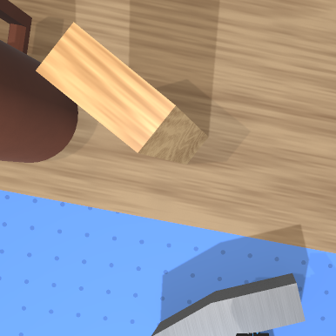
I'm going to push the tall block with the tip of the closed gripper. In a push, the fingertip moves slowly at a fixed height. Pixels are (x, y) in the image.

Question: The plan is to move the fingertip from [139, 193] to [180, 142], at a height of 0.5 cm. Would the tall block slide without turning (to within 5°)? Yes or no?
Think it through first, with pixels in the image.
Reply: In the image, it goes mostly up.
The center of mass is at [145, 112]. Projected to the push's height, it's at [166, 126].
The push's line passes right of the center of mass.
Pushing up, right of the center of mass, turns it counterclockwise.
Answer: No
